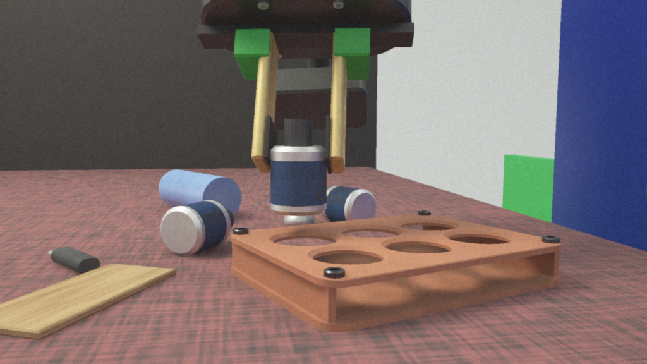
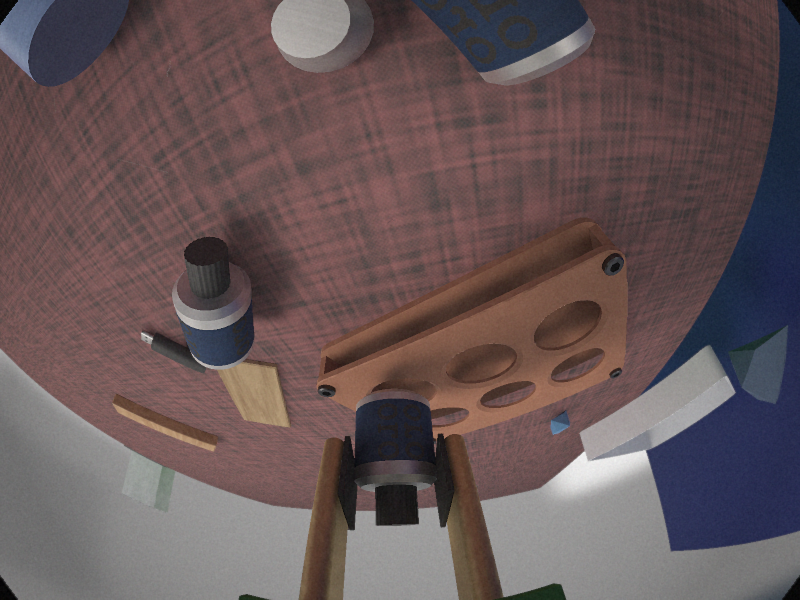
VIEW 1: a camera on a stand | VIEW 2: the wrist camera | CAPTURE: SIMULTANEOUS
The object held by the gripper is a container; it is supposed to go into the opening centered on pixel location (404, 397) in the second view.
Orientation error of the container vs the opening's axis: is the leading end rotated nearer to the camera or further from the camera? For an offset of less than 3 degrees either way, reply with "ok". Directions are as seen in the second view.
ok
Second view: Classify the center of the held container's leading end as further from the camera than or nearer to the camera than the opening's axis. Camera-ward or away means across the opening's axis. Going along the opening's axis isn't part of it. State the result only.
nearer
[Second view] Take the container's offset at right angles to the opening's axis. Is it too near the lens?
Yes
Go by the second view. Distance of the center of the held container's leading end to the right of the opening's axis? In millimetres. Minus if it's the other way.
-4
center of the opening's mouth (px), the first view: x=305, y=238
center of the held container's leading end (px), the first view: x=298, y=212
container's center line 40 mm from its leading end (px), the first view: x=298, y=123
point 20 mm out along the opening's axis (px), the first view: x=305, y=191
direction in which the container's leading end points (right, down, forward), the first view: [0.00, 0.99, 0.10]
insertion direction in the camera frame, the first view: [0.00, 0.99, 0.10]
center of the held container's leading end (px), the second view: x=392, y=402
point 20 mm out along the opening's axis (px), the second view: x=406, y=444
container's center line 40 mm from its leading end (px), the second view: x=397, y=519
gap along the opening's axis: 9 mm
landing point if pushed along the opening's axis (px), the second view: x=392, y=380
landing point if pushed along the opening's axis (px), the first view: x=298, y=231
